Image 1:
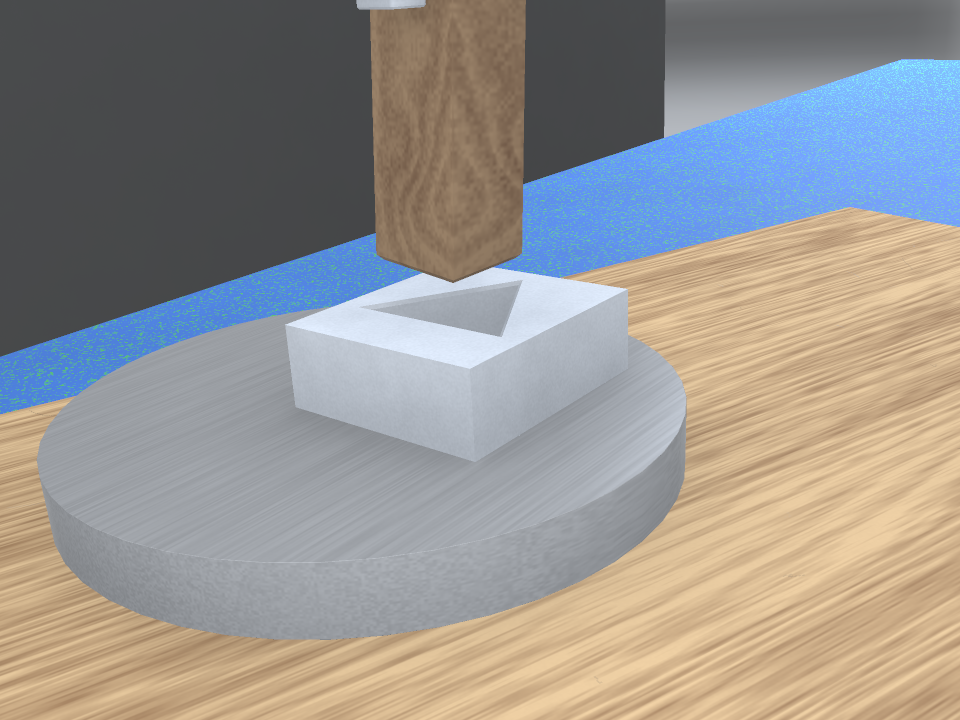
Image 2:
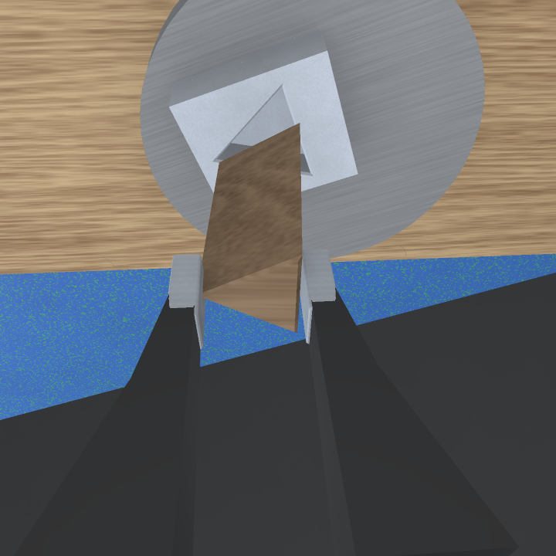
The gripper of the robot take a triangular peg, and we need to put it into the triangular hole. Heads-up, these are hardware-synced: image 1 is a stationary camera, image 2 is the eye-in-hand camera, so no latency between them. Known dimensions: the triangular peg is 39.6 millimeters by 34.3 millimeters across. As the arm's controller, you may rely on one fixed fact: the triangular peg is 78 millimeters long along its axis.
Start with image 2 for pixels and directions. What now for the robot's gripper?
Tilt the triangular peg's tail end 5 deg to the right, pivoting on its leading end. Turn it 18 deg anticlockwise, as seen from its tail end. Move the triangular peg 3.3 mm toward the viewer. Then slide it straight in.
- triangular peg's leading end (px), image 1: (450, 266)
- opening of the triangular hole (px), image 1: (460, 306)
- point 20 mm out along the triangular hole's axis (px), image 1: (456, 232)
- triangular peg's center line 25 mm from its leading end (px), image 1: (450, 169)
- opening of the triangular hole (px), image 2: (269, 142)
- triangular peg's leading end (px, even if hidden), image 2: (271, 161)
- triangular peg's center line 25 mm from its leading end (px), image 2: (270, 197)
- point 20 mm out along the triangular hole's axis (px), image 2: (272, 167)
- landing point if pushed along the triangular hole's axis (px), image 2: (270, 149)
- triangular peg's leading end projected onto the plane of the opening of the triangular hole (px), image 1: (453, 303)
